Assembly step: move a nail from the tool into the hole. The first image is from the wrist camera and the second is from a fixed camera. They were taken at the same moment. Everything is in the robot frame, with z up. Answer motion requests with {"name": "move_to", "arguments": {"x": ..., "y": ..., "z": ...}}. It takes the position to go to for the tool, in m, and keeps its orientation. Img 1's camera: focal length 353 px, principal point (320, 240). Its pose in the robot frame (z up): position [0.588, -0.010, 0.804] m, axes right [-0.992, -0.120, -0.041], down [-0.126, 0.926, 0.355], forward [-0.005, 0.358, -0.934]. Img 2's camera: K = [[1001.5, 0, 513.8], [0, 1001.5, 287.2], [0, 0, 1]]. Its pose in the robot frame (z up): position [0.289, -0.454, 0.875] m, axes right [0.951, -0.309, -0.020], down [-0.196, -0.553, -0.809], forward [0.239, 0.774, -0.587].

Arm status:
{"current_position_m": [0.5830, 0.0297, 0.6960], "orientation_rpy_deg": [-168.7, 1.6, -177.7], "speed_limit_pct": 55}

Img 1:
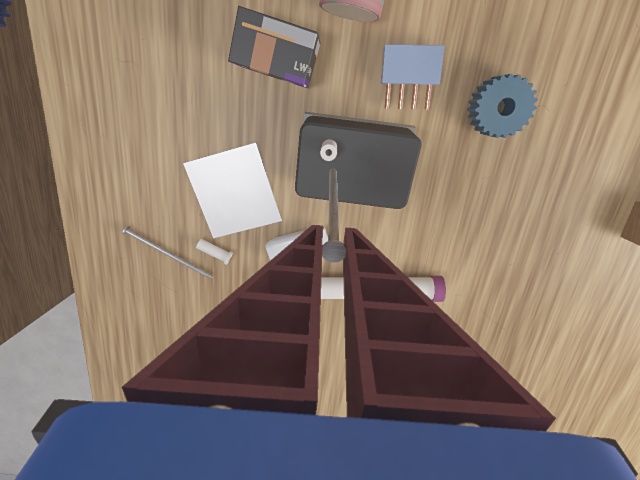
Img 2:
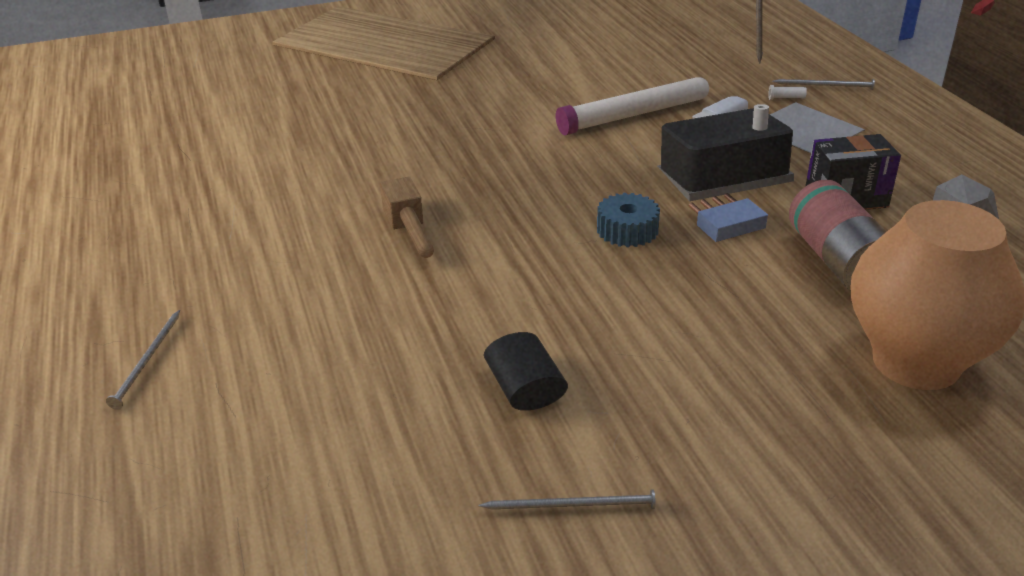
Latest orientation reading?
[-168.7, 1.6, -177.7]
